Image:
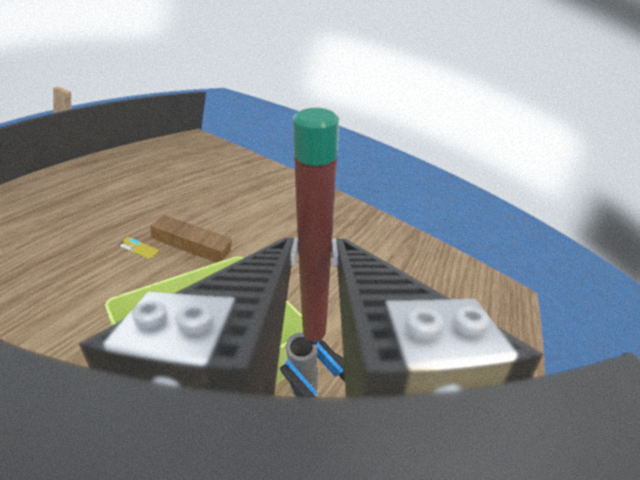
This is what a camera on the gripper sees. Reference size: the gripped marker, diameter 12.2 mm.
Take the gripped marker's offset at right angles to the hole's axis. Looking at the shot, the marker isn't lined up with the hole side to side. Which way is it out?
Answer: Right
